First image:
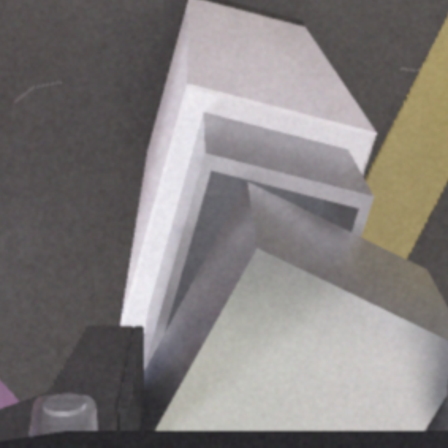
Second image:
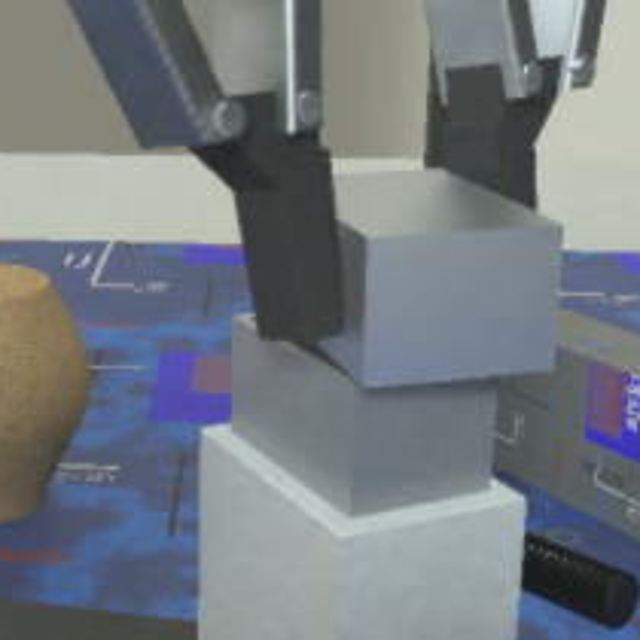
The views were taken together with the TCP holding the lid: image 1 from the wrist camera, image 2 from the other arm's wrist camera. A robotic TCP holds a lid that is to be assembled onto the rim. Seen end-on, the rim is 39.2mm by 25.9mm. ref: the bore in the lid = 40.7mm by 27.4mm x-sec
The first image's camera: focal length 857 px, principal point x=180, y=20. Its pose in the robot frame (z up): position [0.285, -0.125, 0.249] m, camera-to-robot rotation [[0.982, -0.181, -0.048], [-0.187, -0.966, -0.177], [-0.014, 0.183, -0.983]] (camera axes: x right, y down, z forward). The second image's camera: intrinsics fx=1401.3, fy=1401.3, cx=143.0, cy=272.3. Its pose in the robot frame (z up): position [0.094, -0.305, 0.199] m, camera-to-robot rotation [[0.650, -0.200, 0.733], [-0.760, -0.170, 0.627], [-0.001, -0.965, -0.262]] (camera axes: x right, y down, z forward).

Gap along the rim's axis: 1.8 mm
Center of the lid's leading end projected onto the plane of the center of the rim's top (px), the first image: x=268, y=337

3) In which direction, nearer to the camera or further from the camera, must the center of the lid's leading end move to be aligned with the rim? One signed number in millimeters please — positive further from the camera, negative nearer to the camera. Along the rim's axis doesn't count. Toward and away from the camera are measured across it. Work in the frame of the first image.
-7.6
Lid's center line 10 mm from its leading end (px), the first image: x=274, y=383

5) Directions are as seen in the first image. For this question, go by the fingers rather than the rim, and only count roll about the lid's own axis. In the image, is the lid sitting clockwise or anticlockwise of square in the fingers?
clockwise

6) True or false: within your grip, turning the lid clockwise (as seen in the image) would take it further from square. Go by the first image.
True

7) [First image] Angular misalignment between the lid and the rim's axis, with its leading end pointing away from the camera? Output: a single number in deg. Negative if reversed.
0

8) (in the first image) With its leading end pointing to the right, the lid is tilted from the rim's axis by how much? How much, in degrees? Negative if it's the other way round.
+1

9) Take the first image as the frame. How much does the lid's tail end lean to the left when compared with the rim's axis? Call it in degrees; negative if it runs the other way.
+1
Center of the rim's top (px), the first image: x=253, y=293
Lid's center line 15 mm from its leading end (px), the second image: x=406, y=244

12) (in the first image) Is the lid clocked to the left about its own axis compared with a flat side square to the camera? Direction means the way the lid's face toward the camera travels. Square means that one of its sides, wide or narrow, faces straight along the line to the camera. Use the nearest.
No
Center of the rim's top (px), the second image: x=358, y=338
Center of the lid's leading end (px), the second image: x=403, y=335

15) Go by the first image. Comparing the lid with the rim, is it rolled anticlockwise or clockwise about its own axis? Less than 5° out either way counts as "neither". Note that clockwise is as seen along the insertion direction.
Clockwise
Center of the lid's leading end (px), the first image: x=269, y=344
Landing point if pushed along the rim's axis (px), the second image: x=402, y=346
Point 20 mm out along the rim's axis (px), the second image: x=363, y=218
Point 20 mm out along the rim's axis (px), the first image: x=264, y=370
